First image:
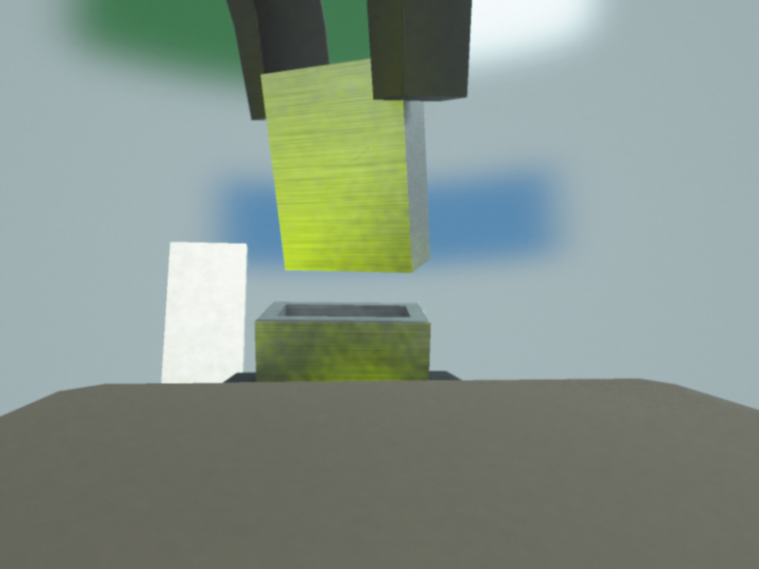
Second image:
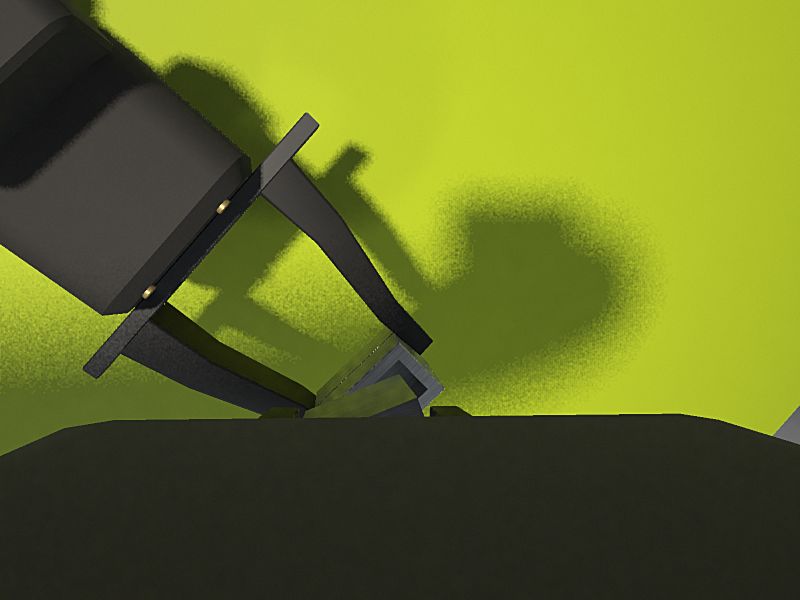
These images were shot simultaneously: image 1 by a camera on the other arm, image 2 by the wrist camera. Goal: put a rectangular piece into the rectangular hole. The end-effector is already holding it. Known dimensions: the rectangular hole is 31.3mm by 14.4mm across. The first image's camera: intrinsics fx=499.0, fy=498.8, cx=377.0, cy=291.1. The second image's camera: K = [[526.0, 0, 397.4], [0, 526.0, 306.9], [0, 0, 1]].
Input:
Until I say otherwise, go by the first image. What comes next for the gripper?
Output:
Swing the rectangular piece's back end 5° right and 6° away from the camera, pivoting on its leading end. Twist it 23° counterclockwise, as seen from its back end. Move the rectangular piece 3.0 mm left and 6.6 mm away from the camera. Then slide it straight in.

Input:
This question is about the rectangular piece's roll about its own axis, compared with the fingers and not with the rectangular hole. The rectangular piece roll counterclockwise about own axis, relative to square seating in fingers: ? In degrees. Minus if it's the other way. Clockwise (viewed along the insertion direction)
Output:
21
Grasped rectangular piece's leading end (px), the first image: (358, 264)
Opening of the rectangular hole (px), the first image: (345, 310)
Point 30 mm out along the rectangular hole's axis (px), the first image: (345, 186)
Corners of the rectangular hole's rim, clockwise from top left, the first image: (286, 304), (405, 305), (410, 317), (276, 316)
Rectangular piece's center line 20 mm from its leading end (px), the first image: (350, 175)
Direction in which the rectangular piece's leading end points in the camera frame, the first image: [0.07, 0.96, 0.27]
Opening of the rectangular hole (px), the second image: (379, 406)
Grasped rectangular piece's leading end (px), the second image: (360, 413)
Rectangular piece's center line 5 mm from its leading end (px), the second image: (361, 416)
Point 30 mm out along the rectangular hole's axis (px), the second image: (388, 442)
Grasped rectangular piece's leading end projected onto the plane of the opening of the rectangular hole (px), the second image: (359, 400)
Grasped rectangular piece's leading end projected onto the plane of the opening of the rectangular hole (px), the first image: (357, 316)

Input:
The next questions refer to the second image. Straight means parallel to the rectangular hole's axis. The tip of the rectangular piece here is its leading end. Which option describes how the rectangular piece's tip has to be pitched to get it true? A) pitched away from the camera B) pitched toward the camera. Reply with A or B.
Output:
B
